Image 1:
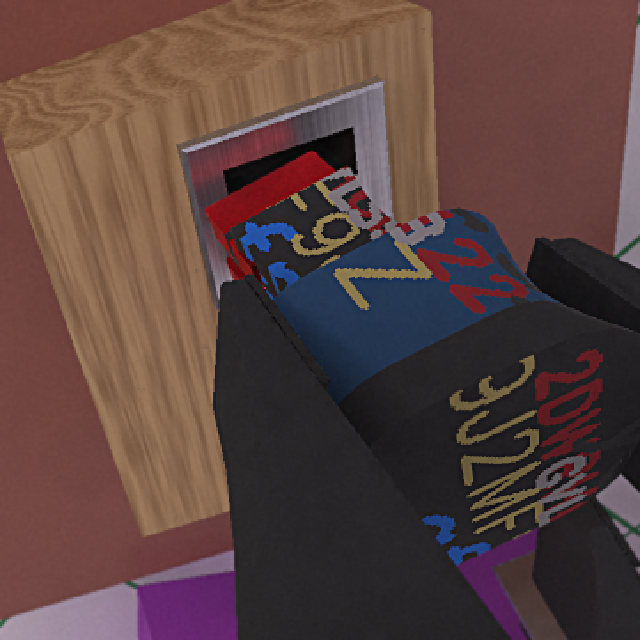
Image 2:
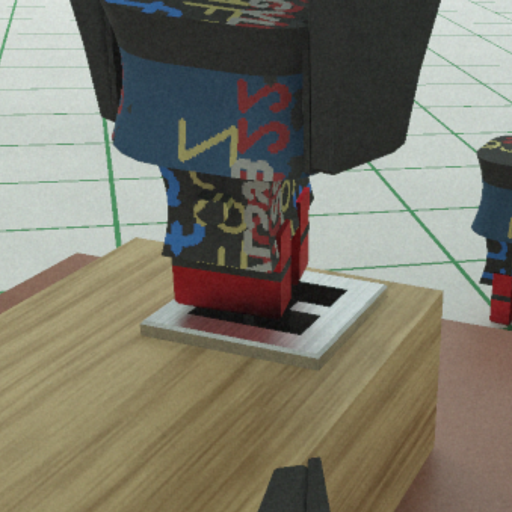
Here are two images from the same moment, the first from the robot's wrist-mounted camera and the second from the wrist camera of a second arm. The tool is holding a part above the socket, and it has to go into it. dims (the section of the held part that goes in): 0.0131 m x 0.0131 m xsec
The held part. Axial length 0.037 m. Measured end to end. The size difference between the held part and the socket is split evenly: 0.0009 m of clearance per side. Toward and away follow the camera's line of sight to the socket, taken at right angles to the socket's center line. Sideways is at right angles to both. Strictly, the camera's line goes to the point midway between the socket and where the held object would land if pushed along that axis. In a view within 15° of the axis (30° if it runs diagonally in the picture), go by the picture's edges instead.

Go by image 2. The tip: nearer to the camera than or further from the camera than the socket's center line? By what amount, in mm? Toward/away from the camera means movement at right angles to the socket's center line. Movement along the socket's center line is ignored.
1.8 mm further

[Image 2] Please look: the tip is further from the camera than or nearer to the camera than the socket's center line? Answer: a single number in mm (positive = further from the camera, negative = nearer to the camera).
1.8

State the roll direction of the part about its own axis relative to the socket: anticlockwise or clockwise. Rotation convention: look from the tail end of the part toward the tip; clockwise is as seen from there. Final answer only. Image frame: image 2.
anticlockwise

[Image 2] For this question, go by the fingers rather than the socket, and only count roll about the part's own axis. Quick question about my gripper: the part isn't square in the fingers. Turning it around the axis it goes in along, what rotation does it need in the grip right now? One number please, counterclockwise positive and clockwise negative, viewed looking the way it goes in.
-22.6°

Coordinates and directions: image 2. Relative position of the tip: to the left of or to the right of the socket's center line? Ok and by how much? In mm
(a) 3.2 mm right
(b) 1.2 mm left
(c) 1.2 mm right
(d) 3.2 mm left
d

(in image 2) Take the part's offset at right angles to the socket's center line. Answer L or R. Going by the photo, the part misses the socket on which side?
L

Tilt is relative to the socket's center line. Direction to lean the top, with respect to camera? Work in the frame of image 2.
Away from the camera.

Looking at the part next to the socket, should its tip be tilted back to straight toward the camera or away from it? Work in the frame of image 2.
Its tip should be tilted back toward the camera.

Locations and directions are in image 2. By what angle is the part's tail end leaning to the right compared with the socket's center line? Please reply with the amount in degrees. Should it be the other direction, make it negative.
0.6
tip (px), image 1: (269, 219)
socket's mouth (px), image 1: (296, 205)
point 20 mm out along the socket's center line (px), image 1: (385, 298)
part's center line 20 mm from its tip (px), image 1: (372, 332)
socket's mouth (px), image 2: (270, 301)
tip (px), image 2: (244, 285)
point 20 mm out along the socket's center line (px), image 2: (266, 142)
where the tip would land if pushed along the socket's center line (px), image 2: (244, 295)
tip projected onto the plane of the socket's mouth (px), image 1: (265, 214)

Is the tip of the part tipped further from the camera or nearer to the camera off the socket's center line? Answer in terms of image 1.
nearer

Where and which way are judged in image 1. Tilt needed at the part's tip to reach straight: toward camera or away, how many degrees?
Away, 8.7°
